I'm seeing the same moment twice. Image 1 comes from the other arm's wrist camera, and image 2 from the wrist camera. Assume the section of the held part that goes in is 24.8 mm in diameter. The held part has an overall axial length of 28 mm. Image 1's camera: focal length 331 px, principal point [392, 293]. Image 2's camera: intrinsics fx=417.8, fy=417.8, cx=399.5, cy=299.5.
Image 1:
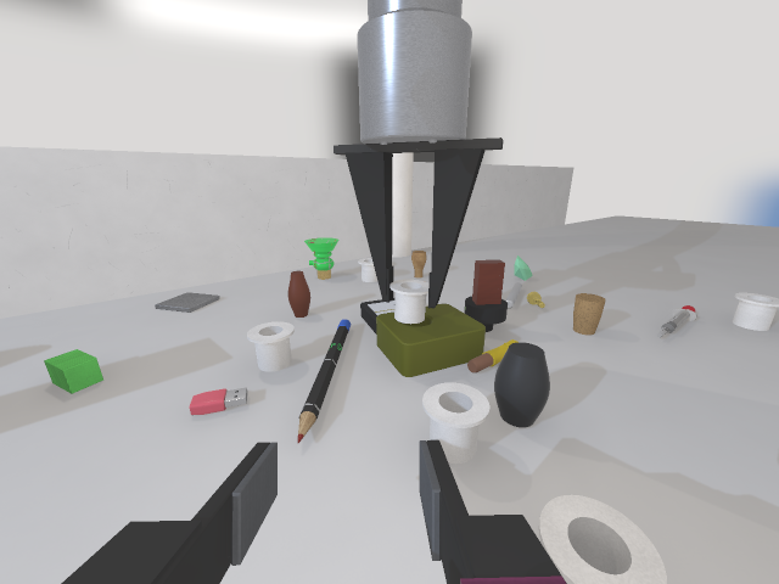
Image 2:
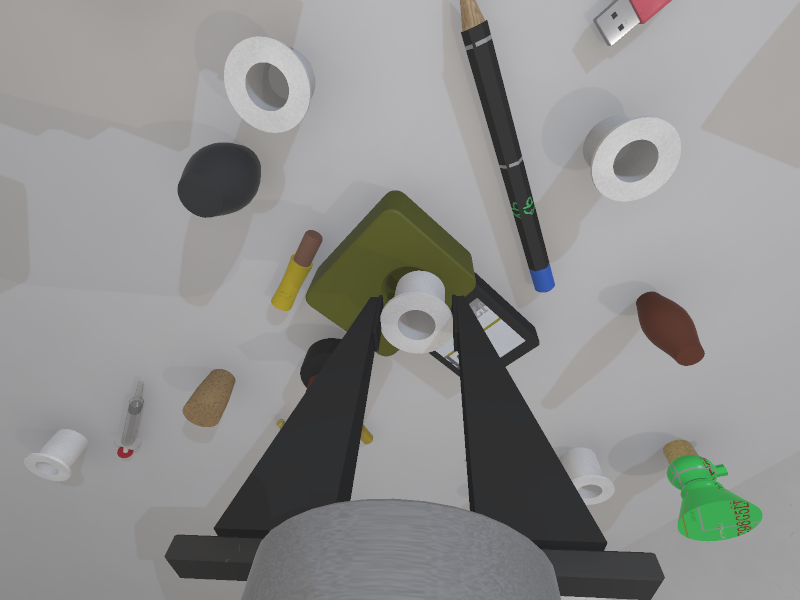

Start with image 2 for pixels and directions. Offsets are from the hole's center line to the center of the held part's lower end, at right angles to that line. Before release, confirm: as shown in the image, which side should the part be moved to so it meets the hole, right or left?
Left

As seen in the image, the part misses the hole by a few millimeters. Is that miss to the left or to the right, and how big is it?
To the right, 5.8 mm

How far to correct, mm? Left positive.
5.8 mm

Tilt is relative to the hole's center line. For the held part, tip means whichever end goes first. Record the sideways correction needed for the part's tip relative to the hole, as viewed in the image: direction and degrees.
Left, 2°

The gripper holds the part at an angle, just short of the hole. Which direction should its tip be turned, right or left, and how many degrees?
Left, 2 degrees
